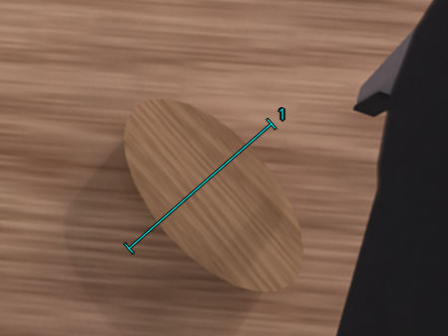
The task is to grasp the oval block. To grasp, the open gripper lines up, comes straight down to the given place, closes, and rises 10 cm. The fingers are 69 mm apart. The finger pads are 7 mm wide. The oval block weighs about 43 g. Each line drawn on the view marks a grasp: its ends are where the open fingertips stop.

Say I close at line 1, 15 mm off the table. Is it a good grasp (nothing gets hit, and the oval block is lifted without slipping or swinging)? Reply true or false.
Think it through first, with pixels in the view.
Open fingertips: [129, 248] and [271, 123]
Way in: clear.
The fingers overlap it by 13 mm from their tips.
Width at the pads: 40 mm
Once gripped, the pads press on it head-on.
Weight: about 43 g
Center of mass: [208, 194], 4 mm horizontally from the middle of where it's gripped
The pads can hold that.
Answer: true
